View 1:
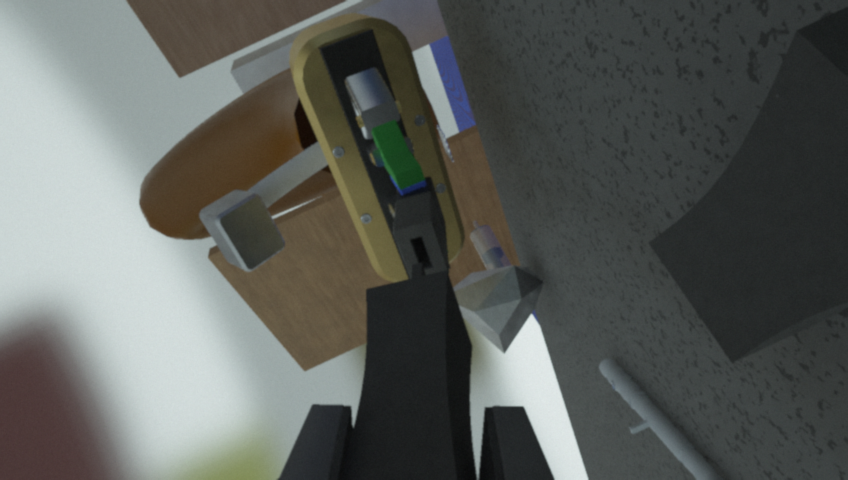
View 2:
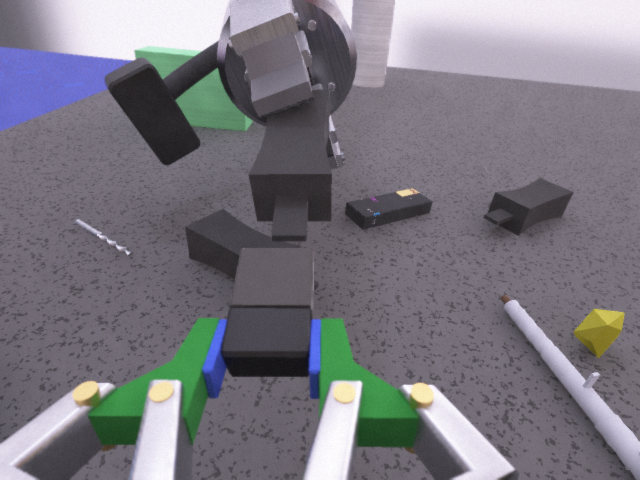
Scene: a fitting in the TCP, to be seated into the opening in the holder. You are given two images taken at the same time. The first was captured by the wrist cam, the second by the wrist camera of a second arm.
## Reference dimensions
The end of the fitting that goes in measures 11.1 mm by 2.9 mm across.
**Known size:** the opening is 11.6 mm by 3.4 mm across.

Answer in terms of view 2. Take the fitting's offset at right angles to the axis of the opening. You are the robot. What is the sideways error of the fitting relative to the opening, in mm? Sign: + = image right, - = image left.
+2.4 mm

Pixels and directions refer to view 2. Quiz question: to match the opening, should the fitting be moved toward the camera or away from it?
Away from it

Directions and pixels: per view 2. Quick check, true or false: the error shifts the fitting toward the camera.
True
